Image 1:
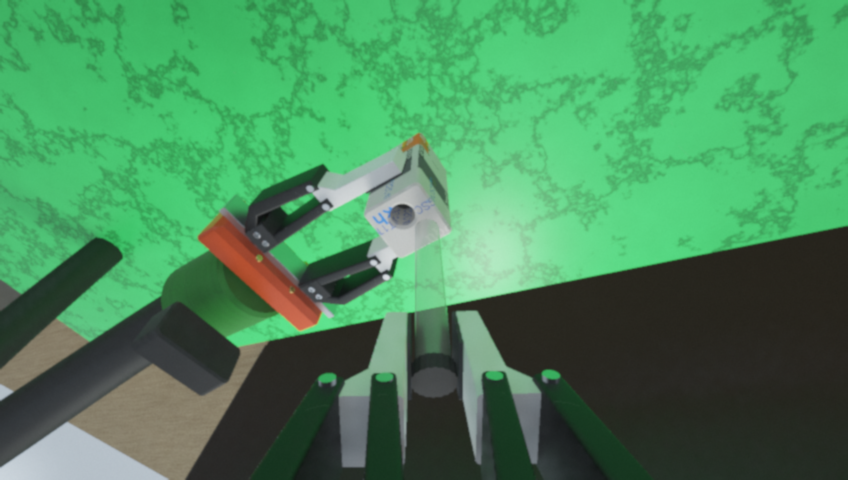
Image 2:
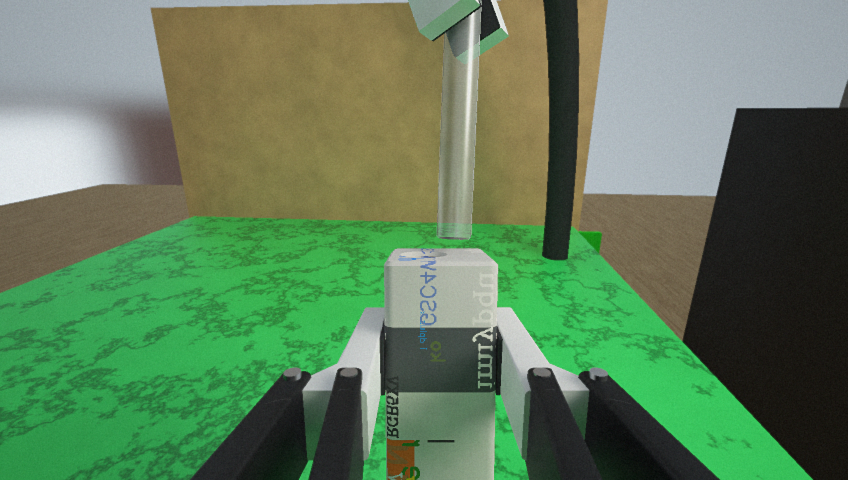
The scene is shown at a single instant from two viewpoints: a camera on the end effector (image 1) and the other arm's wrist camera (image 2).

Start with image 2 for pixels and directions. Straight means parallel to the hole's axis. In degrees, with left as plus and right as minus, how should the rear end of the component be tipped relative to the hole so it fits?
+2°
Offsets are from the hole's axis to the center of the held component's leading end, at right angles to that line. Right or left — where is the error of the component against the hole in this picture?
Right
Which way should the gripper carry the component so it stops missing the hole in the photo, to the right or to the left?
It should carry it to the left.
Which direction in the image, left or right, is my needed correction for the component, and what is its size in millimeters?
Left, 11 mm
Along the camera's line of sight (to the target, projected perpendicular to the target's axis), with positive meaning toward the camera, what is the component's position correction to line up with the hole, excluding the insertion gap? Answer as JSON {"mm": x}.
{"mm": 9}
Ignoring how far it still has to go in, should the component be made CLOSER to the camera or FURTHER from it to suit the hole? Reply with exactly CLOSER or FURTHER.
CLOSER
